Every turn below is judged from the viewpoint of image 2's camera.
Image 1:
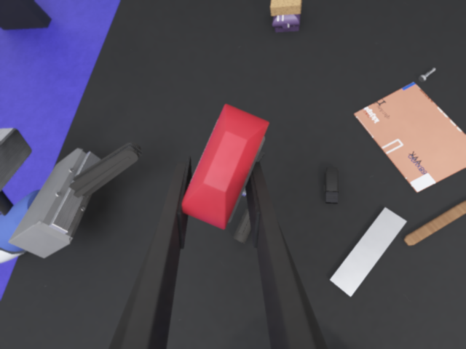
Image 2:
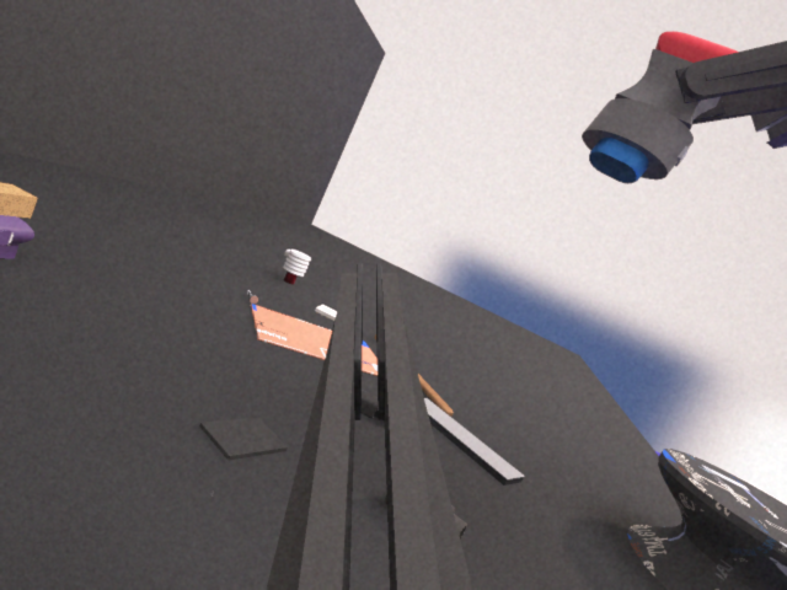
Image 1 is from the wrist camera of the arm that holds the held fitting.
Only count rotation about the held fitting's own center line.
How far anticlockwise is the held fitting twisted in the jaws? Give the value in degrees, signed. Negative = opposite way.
23
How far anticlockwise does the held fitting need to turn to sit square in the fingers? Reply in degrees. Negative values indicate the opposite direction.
-23
